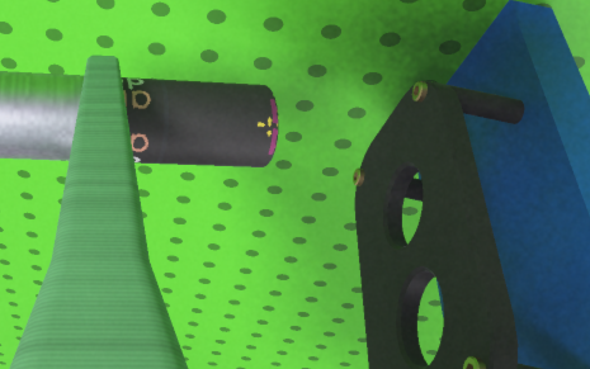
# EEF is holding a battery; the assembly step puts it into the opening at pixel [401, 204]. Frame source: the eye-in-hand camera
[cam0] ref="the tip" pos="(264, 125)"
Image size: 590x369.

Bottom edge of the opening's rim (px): (394, 245)
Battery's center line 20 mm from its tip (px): (151, 121)
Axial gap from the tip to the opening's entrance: 33.5 mm
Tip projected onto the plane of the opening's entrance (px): (455, 166)
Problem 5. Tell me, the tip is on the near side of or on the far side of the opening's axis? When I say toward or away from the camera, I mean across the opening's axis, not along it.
Near side
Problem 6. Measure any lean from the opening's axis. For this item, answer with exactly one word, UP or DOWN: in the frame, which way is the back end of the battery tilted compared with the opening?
DOWN
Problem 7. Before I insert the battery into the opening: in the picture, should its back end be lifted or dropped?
Lifted
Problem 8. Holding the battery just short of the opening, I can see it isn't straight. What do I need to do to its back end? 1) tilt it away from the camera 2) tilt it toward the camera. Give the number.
1
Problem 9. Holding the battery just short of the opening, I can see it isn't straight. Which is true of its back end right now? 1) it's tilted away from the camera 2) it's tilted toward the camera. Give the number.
2
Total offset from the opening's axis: 20.4 mm
